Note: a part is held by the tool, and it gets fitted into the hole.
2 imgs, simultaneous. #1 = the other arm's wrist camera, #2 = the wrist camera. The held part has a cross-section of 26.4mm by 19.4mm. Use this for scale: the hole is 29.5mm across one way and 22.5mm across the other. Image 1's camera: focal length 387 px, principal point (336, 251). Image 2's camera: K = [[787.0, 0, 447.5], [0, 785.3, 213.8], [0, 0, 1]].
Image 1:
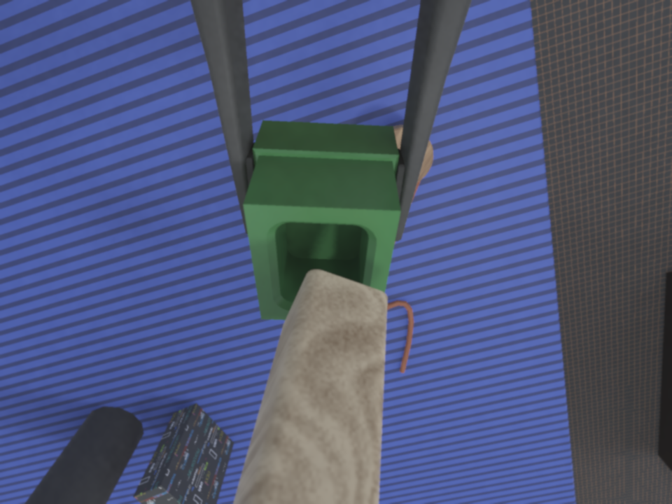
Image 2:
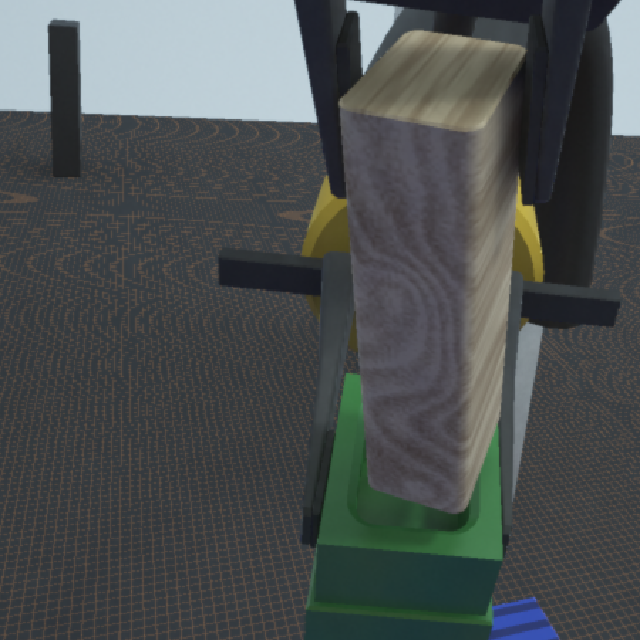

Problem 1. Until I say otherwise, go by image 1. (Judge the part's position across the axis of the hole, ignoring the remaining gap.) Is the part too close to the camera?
No.
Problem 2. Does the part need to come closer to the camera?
Yes.
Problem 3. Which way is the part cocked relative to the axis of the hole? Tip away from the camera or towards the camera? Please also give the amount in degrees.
0°
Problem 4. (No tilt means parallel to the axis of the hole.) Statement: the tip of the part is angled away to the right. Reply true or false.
true
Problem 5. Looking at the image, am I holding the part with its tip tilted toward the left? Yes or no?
No
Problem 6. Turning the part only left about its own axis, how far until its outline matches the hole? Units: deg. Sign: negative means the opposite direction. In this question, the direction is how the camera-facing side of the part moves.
18
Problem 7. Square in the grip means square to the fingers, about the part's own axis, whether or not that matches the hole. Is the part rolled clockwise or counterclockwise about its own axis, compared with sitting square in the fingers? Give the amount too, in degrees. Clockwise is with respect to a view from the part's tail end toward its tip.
Clockwise, 18°
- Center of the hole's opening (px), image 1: (321, 272)
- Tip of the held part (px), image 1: (332, 312)
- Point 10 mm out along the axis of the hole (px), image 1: (319, 303)
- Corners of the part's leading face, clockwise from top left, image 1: (310, 265), (391, 293), (349, 350), (281, 328)
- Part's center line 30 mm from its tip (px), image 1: (310, 438)
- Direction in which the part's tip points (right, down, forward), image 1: [0.13, -0.68, 0.72]
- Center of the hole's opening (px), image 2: (416, 457)
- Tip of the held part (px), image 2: (436, 446)
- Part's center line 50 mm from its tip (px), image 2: (438, 244)
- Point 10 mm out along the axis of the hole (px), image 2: (421, 426)
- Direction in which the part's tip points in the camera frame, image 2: [-0.01, 0.81, 0.59]
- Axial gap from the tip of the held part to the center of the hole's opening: 9.4 mm
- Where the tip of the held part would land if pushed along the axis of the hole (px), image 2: (431, 475)
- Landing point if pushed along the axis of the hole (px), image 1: (332, 283)
